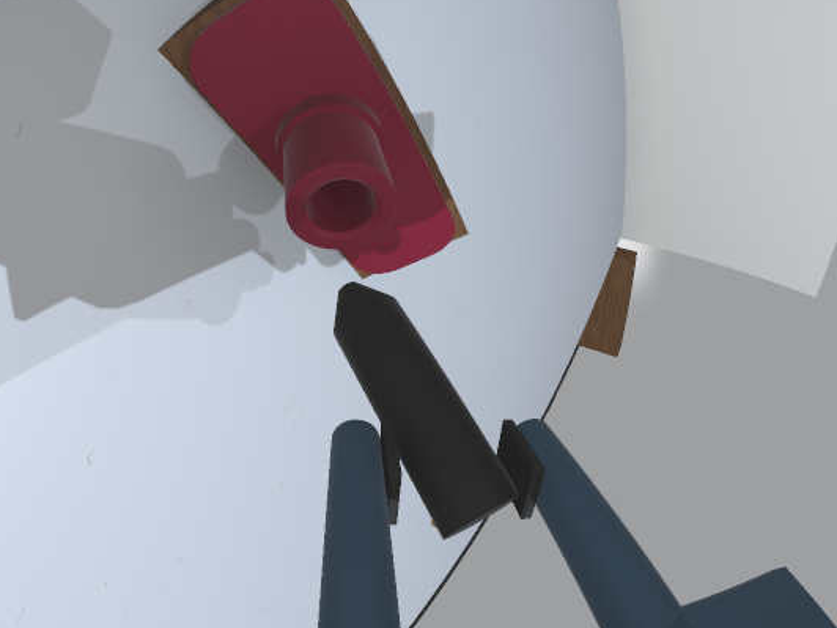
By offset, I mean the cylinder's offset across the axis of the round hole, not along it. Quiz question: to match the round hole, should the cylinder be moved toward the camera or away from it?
Toward it
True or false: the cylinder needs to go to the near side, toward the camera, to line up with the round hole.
True
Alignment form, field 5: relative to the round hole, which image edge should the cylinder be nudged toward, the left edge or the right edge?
Right edge
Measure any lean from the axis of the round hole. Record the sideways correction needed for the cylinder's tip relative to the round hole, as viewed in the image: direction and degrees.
Right, 17.4°
